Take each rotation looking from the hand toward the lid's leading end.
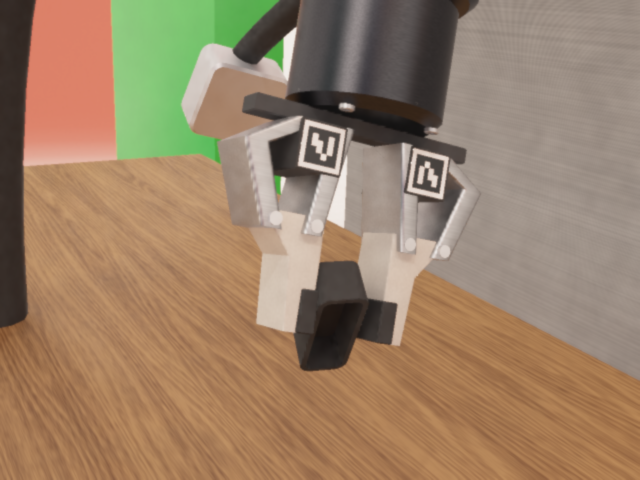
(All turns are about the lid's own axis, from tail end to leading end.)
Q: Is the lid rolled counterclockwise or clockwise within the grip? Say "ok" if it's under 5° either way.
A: clockwise
